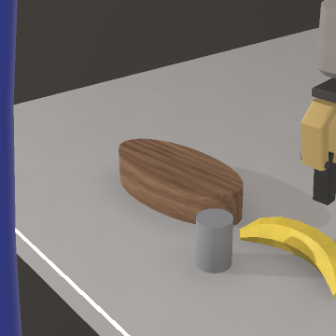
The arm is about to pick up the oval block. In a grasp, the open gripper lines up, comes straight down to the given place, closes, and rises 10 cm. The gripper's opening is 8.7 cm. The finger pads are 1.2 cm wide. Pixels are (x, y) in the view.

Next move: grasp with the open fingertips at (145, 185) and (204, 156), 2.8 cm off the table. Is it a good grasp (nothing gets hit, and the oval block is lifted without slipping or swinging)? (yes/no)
yes
